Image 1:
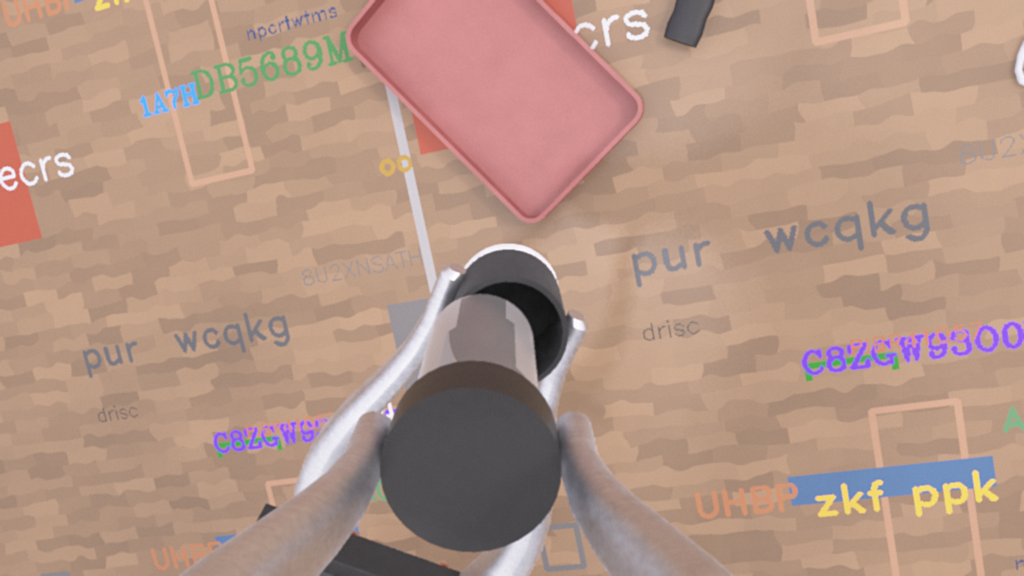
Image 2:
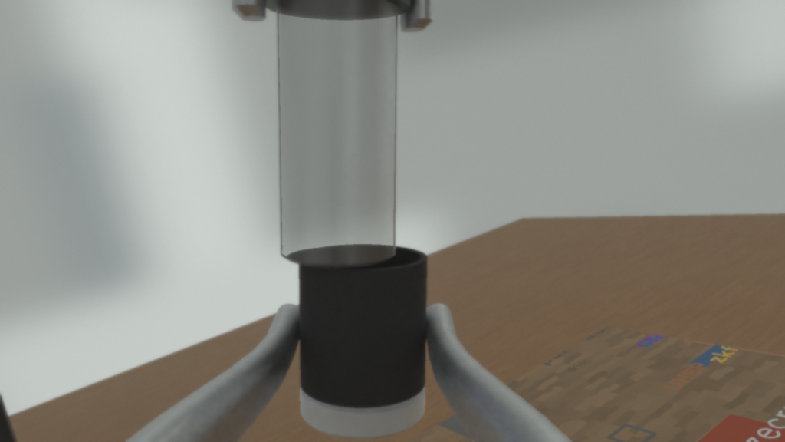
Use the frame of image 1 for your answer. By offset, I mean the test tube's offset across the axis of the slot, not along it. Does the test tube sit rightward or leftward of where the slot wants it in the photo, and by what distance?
Leftward, 7.2 mm
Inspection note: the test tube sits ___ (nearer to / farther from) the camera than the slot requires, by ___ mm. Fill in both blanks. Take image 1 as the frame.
Farther from, 2.5 mm
